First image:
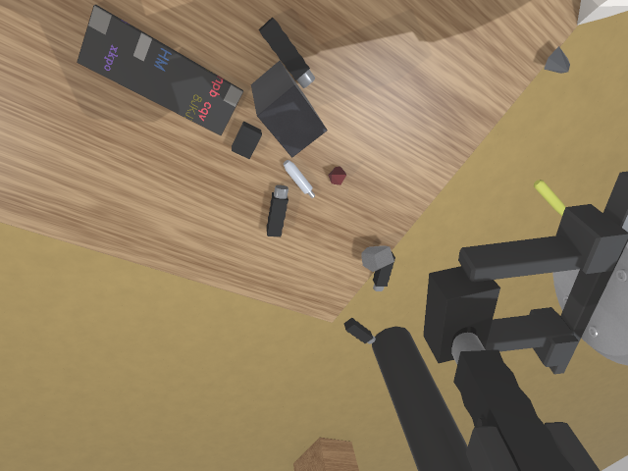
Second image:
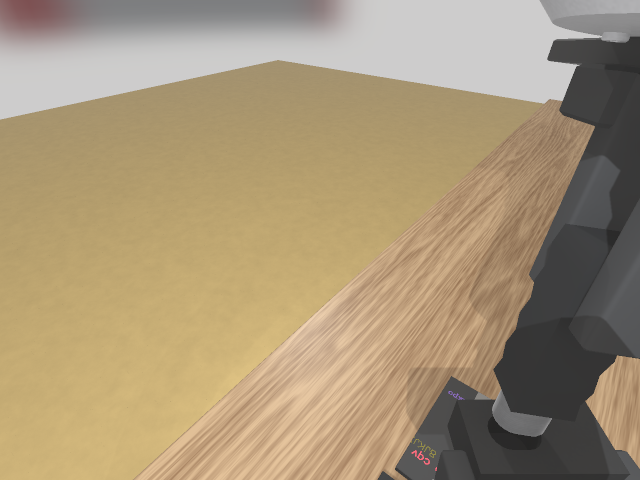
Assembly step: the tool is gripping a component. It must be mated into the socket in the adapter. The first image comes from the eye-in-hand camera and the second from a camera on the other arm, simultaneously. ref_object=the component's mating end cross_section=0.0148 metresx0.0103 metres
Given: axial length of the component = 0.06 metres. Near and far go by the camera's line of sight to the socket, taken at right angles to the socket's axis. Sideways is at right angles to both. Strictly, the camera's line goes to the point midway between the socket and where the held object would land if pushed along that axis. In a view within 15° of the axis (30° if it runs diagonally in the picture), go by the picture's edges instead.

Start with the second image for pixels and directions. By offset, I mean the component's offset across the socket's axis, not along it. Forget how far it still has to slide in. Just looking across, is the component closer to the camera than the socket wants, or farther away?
farther away

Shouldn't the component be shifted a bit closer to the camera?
Yes

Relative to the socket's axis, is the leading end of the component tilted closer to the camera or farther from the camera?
Closer

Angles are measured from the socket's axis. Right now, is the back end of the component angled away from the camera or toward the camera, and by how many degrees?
Away from the camera, 10 degrees

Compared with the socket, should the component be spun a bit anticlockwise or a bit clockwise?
anticlockwise

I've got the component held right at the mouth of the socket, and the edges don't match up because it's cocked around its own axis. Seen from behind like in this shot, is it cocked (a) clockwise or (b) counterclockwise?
a

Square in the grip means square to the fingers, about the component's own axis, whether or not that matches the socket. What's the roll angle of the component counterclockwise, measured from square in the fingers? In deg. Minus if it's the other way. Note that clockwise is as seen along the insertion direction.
0
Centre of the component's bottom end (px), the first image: (464, 344)
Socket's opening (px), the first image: (463, 338)
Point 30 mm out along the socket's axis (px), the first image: (506, 404)
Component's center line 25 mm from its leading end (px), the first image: (491, 396)
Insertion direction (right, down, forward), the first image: [-0.18, -0.56, 0.81]
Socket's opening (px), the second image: (514, 431)
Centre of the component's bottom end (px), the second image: (517, 419)
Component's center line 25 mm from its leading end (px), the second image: (551, 358)
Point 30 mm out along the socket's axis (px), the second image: (550, 369)
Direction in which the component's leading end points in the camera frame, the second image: [-0.12, 0.88, 0.47]
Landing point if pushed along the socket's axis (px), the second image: (513, 425)
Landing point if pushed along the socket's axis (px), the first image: (460, 338)
